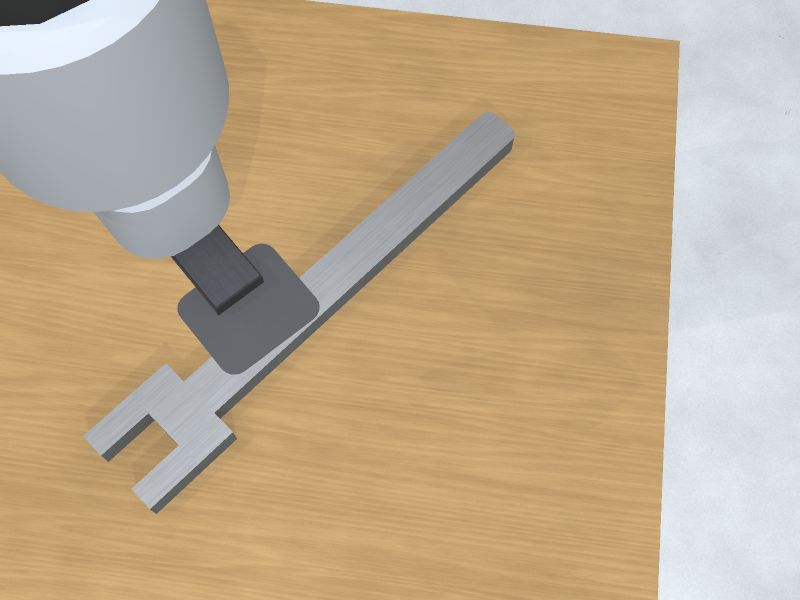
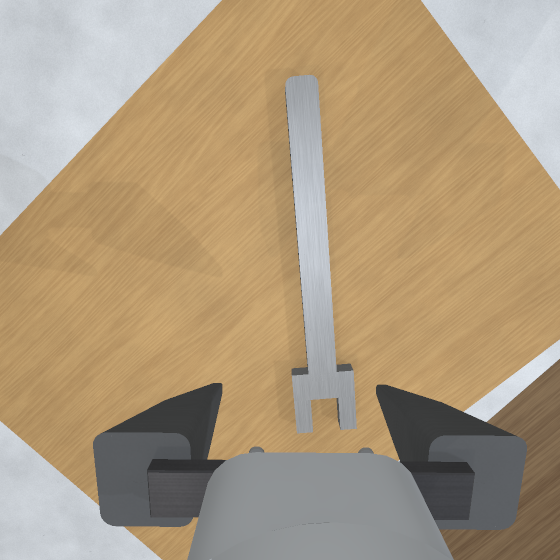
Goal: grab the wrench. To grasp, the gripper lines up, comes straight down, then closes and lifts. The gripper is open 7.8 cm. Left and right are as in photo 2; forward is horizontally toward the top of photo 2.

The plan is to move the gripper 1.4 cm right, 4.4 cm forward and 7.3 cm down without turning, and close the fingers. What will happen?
It's held firmly, and lifts cleanly.

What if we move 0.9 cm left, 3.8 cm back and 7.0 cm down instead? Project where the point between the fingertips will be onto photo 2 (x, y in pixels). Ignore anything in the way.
(281, 389)

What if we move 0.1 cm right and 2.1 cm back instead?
(300, 425)

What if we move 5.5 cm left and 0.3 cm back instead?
(190, 393)

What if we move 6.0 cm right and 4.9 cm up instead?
(465, 453)
